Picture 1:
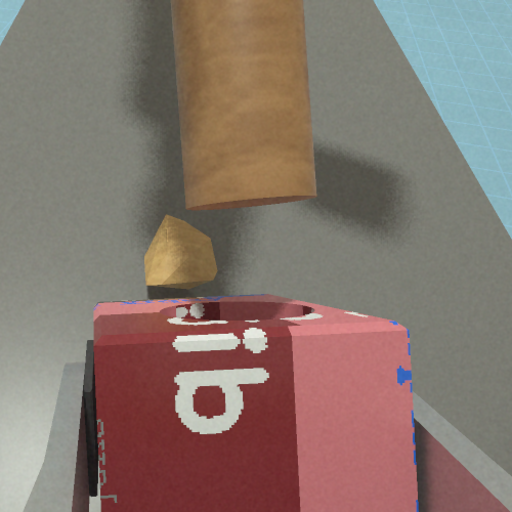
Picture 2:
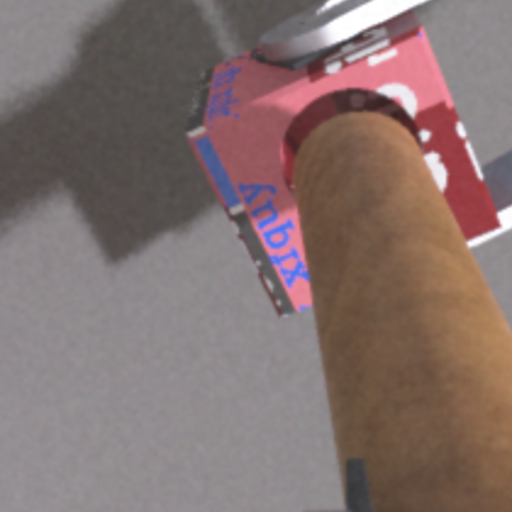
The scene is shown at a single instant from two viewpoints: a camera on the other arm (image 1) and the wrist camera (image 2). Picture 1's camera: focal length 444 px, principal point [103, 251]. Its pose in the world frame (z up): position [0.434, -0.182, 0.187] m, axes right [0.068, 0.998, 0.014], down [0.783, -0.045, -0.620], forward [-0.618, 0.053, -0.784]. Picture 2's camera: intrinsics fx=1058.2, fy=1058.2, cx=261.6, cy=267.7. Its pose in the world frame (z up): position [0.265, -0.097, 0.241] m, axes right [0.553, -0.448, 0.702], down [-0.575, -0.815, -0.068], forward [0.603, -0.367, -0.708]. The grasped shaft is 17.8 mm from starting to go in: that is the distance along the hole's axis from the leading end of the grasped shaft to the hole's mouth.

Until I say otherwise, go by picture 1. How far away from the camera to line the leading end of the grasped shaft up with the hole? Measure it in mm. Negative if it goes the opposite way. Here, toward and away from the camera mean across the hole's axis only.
0.0
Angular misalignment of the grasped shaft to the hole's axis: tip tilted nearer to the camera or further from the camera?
Further
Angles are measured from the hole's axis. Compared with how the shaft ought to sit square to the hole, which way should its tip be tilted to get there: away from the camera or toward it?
Toward it
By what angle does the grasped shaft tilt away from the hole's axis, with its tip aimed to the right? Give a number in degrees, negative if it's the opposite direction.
1
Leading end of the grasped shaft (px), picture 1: [248, 203]
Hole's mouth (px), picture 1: [233, 309]
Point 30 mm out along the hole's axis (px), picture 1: [225, 133]
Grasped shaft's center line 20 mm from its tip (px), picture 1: [240, 84]
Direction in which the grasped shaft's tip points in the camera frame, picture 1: [0.08, 1.00, 0.02]
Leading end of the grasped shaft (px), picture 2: [358, 174]
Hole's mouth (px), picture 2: [351, 158]
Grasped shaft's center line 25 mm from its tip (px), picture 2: [378, 239]
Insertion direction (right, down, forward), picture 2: [0.01, -0.41, 0.91]
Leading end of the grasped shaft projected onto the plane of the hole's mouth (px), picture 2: [350, 140]
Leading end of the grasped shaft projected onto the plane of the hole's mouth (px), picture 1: [253, 309]
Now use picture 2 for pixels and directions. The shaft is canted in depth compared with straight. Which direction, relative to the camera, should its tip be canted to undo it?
Away from the camera
